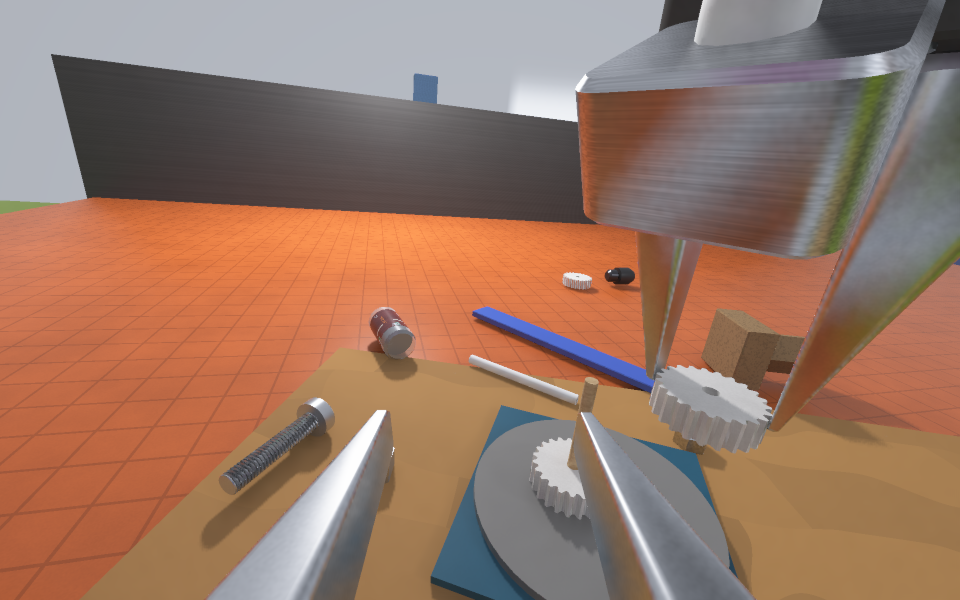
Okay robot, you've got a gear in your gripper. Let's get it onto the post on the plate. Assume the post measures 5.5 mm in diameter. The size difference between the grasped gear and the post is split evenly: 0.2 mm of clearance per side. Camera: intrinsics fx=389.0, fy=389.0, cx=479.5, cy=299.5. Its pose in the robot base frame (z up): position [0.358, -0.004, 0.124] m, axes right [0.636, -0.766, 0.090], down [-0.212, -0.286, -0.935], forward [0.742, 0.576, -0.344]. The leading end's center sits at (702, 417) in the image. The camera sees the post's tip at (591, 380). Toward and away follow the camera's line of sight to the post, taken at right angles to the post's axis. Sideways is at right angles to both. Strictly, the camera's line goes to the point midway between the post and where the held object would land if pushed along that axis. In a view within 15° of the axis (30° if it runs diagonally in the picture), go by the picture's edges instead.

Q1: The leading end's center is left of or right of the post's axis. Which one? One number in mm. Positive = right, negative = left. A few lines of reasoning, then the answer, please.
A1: Leading end at (702, 417), post at (591, 380)
Gap along the axis ≈ 0.1 mm
Pushed straight on, it lands at (701, 417)
Its miss has a component of 115.6 px right
Scale that way ≈ 2.87 px/mm
Offset = 115.6 / 2.87 = 40.3 mm
Answer: +40.3
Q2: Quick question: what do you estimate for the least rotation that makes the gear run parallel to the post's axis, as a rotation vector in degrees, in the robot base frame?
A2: [0, 0, 0]
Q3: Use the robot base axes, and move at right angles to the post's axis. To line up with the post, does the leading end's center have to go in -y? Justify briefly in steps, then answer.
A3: Move right ≈ -40.3 mm, along [0.19, -0.98, 0.00]
Move away from the camera ≈ 0.4 mm, along [0.98, 0.19, 0.00]
y: -40.3 × -0.98 + 0.4 × 0.19 = 39.6 mm
Answer: no
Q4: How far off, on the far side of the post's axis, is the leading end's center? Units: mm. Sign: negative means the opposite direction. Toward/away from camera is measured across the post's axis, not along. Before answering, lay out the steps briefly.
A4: Leading end at (702, 417), post at (591, 380)
Gap along the axis ≈ 0.1 mm
Pushed straight on, it lands at (701, 417)
Its miss has a component of 0.5 px towards the camera
Scale that way ≈ 1.27 px/mm
Offset = 0.5 / 1.27 = 0.4 mm
Answer: -0.4
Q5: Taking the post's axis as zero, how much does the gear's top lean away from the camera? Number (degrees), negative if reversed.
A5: 0
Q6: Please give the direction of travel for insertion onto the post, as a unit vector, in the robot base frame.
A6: [0.00, 0.00, -1.00]
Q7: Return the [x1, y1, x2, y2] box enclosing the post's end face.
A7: [585, 377, 598, 384]
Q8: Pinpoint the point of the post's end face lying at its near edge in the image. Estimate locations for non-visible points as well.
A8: (590, 383)
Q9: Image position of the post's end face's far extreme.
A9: (593, 377)
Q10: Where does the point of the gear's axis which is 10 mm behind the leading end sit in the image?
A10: (710, 393)
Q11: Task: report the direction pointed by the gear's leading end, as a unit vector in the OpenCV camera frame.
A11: [-0.09, 0.93, 0.34]
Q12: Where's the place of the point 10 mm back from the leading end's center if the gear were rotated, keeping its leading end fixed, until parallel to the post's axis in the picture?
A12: (710, 393)
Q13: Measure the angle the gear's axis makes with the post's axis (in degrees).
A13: 0
